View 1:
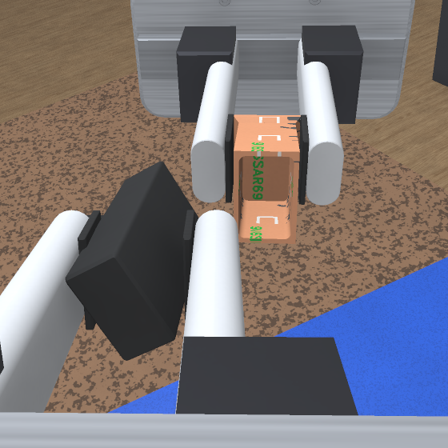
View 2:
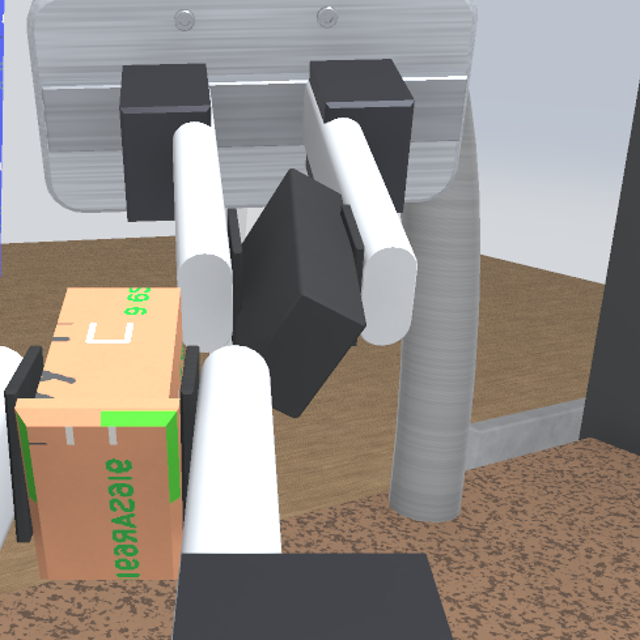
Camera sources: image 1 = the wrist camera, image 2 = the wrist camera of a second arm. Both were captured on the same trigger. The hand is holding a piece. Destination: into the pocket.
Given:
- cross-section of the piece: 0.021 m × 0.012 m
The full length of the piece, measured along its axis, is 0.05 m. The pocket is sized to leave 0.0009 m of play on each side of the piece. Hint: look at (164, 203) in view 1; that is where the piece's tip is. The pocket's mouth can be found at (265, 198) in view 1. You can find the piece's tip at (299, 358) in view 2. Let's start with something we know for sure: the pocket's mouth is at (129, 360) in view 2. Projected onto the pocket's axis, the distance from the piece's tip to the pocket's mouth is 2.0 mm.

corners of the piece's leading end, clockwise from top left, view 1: (126, 181), (161, 162), (201, 224), (167, 242)
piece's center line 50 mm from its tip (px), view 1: (120, 309)
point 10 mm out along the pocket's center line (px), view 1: (265, 213)
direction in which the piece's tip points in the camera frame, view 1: [0.11, -0.40, 0.91]
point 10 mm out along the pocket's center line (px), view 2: (135, 325)
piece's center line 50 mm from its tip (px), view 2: (289, 223)
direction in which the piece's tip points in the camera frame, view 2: [-0.01, 0.51, -0.86]
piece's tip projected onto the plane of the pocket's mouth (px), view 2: (299, 365)
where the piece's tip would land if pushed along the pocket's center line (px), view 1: (165, 200)
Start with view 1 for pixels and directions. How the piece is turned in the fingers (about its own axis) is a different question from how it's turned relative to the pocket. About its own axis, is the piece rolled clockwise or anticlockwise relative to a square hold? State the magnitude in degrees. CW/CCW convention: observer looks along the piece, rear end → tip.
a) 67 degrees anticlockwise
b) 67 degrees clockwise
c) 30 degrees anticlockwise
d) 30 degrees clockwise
c
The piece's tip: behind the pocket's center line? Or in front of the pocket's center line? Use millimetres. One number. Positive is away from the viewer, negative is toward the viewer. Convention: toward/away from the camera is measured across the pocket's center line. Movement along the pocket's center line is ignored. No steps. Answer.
7
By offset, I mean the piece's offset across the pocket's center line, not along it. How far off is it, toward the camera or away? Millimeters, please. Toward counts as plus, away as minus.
-7 mm
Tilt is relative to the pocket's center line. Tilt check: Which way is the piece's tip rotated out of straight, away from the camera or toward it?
The tip is rotated 2° toward the camera.
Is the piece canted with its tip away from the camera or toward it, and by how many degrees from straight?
Tip toward the camera, 2°
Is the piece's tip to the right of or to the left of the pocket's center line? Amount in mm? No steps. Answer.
left, 25 mm
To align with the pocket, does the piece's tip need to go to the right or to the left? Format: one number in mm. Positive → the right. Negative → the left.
25
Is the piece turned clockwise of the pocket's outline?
No.
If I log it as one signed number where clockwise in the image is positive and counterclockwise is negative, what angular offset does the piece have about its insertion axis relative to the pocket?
-30°
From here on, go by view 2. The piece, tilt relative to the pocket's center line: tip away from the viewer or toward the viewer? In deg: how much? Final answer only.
toward, 1 degree
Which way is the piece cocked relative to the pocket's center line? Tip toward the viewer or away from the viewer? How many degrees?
toward, 1 degree
